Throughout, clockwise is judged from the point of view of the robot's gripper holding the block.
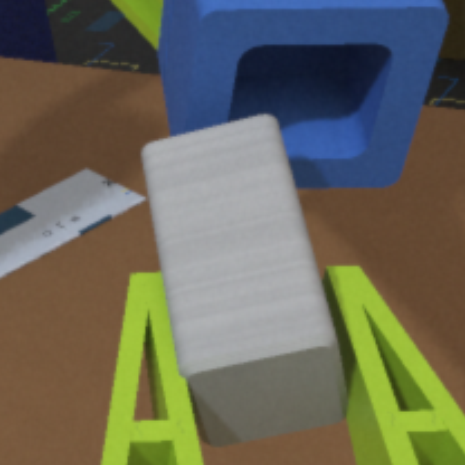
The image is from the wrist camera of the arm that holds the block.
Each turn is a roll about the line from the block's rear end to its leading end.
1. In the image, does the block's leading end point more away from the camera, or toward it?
away
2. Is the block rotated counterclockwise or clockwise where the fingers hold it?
counterclockwise
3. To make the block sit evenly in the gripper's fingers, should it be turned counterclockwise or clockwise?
clockwise
